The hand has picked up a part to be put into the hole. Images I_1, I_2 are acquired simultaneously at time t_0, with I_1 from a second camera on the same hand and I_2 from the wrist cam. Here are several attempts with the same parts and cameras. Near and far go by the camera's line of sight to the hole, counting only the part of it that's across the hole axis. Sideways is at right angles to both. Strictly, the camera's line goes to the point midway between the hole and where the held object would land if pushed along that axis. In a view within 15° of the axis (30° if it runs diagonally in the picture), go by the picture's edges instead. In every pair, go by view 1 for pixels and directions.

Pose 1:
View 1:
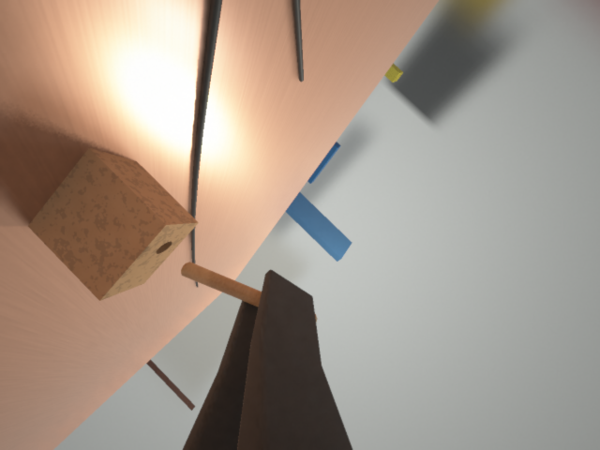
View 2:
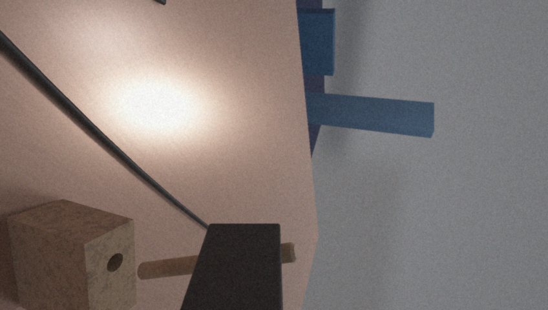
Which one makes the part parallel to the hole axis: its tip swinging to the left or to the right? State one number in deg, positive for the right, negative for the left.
21
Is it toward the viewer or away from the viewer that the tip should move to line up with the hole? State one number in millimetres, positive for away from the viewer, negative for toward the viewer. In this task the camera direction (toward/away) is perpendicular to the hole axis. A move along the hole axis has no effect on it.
-1.5

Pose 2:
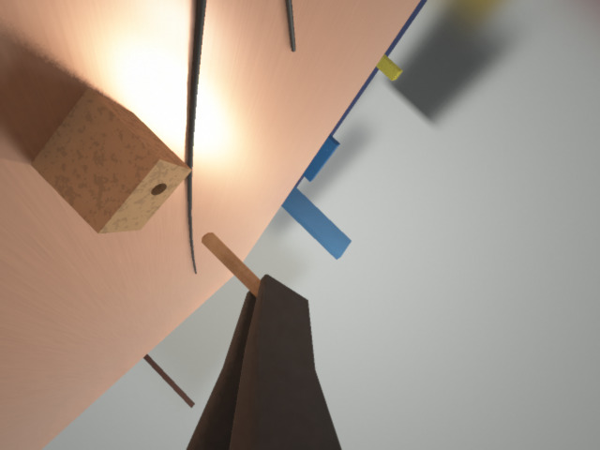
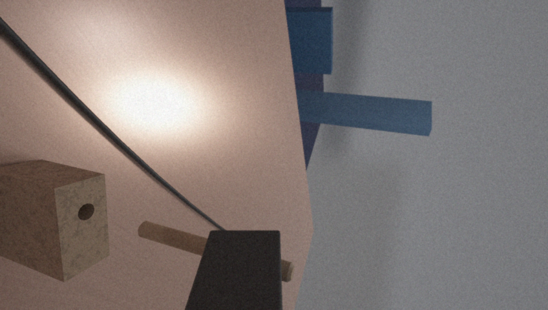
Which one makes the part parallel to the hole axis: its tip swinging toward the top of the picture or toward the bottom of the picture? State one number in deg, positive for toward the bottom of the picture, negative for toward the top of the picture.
0
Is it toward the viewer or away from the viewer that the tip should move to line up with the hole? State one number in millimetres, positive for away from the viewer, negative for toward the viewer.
0.0
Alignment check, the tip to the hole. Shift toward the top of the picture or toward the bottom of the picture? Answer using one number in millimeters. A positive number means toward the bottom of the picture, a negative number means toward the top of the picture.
0.0
